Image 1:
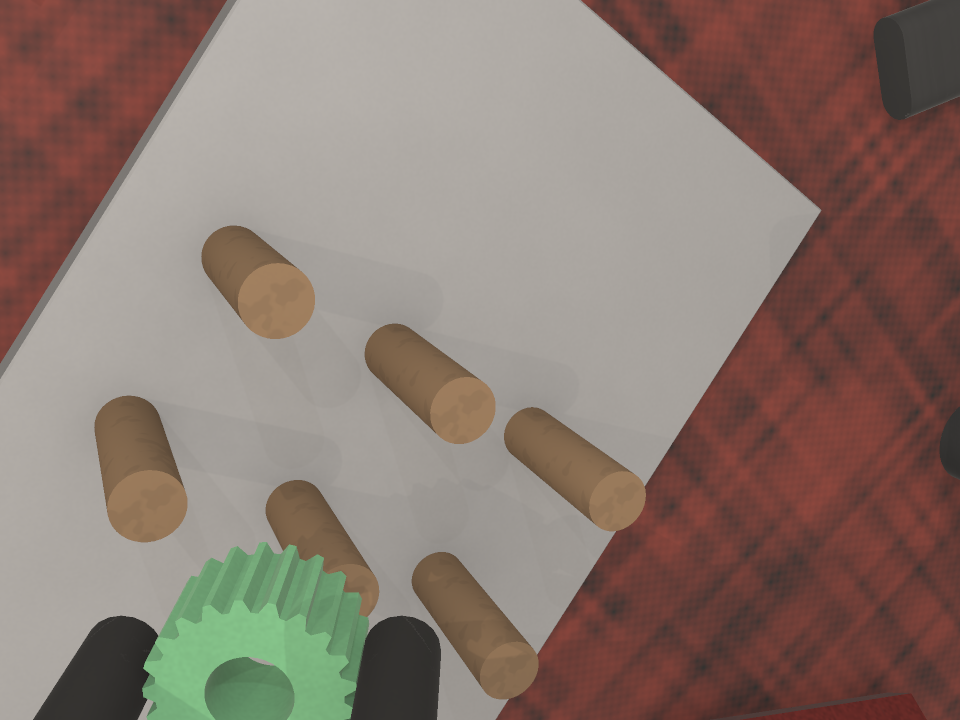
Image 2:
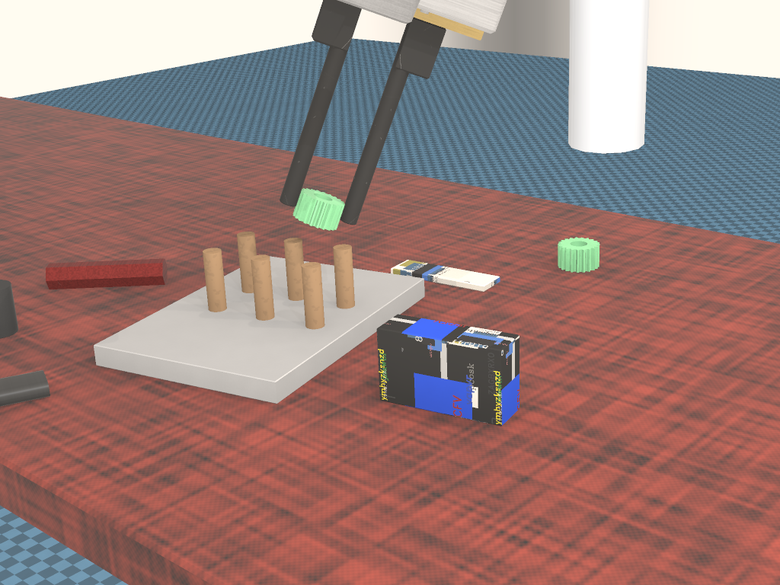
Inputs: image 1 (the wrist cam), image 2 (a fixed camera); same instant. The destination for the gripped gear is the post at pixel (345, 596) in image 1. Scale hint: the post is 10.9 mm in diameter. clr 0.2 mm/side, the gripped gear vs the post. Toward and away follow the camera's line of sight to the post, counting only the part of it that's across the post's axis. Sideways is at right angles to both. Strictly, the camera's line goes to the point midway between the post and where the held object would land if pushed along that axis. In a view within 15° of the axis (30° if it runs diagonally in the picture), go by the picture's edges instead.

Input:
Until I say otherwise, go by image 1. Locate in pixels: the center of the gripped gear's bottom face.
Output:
(272,630)

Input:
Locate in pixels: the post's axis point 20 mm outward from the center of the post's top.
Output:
(383,661)

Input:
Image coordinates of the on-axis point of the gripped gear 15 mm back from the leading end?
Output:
(250,693)

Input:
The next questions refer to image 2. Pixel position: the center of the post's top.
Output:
(293,240)

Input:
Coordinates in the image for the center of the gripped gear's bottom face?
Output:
(314,221)

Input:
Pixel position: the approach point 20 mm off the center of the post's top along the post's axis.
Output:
(290,208)

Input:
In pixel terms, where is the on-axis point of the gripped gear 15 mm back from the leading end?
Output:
(322,197)

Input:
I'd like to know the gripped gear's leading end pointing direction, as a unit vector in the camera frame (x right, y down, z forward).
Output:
[-0.33, 0.91, 0.27]

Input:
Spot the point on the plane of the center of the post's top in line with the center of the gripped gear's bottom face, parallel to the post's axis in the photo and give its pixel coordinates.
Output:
(316,240)

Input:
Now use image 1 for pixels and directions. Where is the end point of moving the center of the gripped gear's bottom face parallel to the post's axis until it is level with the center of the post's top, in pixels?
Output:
(256,592)

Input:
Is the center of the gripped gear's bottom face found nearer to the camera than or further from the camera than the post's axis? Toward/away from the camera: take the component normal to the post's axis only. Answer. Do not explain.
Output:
Nearer

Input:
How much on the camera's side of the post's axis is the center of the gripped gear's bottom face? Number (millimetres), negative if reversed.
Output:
+8.0

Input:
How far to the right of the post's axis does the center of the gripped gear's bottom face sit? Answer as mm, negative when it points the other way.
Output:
-11.6

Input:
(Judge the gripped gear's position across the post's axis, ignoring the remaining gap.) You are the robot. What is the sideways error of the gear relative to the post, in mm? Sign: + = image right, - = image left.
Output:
-11.6 mm

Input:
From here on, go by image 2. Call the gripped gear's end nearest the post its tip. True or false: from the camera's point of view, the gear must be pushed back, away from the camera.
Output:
True

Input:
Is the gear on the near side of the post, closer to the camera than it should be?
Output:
Yes

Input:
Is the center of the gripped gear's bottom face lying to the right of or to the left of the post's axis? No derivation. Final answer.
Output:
Right

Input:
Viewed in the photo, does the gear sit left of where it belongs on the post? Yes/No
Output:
No
